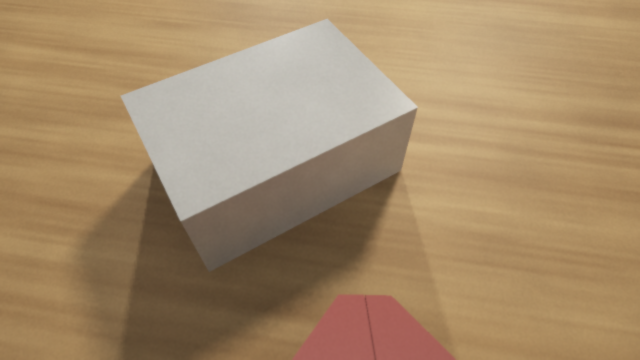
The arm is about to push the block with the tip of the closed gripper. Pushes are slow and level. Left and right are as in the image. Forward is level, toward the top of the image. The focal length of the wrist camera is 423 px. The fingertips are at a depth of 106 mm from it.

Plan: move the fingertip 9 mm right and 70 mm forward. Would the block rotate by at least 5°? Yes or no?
Yes

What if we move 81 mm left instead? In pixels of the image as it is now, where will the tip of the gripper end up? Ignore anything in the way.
(42, 301)

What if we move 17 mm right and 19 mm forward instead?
(423, 232)
